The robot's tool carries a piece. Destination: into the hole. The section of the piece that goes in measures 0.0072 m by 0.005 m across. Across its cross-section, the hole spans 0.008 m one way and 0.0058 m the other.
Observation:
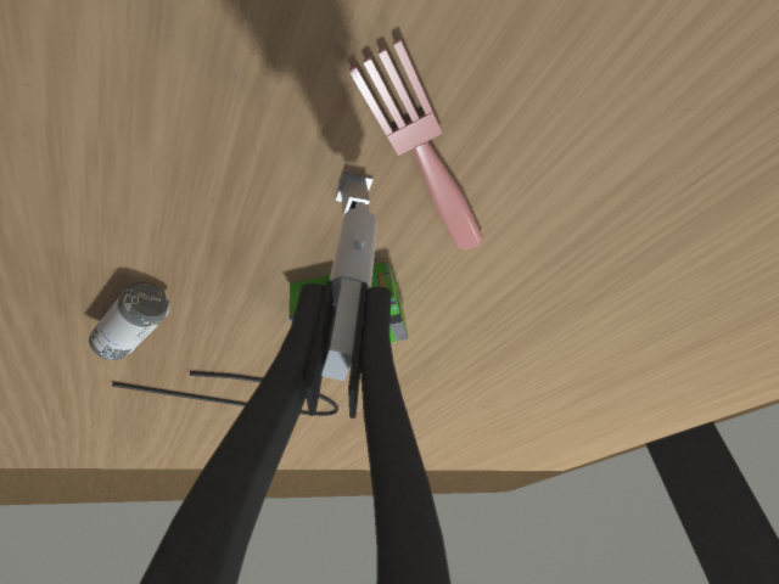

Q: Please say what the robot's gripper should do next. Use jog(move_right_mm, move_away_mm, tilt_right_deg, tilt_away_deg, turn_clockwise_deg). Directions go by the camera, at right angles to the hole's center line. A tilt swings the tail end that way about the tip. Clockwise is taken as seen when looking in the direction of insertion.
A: jog(-1.9, 5.6, 9, 13, 2)
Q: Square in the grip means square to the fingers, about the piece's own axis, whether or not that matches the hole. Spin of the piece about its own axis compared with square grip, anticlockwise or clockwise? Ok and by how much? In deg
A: 14.7° clockwise
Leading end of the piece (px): (361, 210)
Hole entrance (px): (356, 208)
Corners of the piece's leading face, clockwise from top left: (357, 201), (369, 204), (365, 219), (352, 216)
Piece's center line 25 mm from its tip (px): (355, 248)
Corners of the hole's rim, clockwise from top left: (351, 200), (365, 202), (360, 216), (346, 214)
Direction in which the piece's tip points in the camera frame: [0.05, -0.70, 0.72]
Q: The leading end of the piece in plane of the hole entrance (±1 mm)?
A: No
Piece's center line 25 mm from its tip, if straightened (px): (367, 259)
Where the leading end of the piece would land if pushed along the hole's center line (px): (359, 198)
